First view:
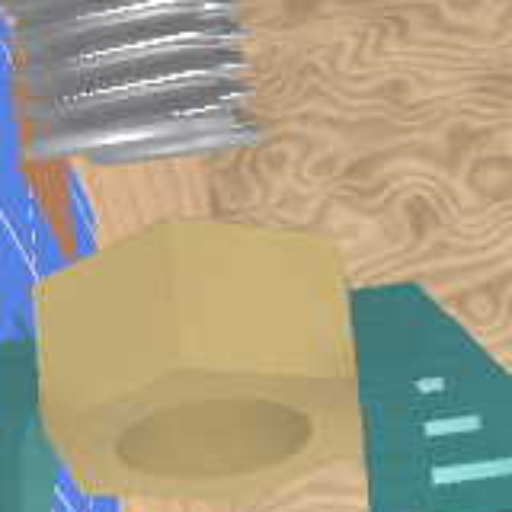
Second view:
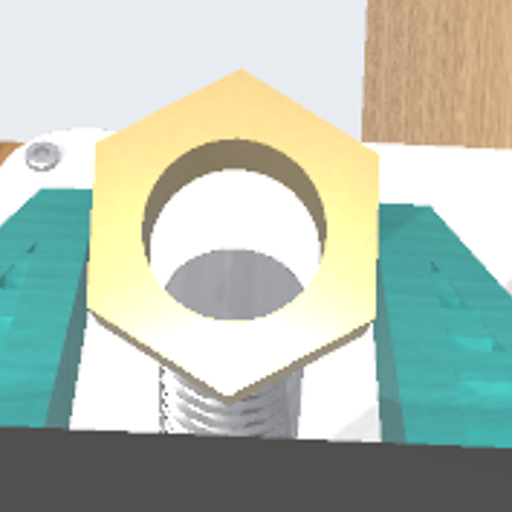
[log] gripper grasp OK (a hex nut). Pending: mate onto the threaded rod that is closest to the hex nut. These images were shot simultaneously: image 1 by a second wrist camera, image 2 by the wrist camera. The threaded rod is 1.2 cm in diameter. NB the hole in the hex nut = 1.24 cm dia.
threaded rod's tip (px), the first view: (177, 154)
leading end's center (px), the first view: (197, 295)
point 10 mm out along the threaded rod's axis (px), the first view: (200, 305)
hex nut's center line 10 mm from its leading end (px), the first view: (213, 437)
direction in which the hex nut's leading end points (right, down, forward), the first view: [-0.11, -0.90, 0.43]
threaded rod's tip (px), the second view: (234, 303)
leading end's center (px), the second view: (234, 253)
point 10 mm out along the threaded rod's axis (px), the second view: (238, 220)
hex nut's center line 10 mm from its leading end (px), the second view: (234, 230)
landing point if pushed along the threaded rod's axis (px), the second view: (231, 329)
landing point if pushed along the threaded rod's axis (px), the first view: (175, 152)
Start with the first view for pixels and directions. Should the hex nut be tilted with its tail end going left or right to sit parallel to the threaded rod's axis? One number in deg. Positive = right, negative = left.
+2
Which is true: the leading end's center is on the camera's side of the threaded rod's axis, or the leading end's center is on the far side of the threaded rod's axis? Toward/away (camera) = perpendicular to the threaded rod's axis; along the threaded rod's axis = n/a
camera's side
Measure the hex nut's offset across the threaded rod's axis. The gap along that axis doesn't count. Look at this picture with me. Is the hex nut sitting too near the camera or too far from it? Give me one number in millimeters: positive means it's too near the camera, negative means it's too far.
+2.5 mm
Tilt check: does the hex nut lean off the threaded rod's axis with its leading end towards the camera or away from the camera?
away
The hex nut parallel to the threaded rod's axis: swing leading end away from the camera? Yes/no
no
